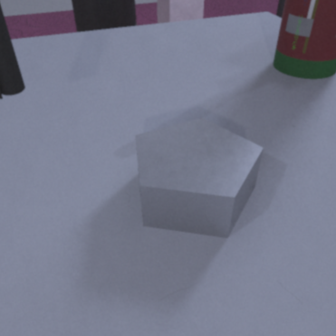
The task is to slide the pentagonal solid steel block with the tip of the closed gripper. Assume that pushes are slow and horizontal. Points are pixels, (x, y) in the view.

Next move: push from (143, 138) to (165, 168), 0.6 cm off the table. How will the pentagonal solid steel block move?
It slides, and turns counterclockwise by about 10° (seen from above).
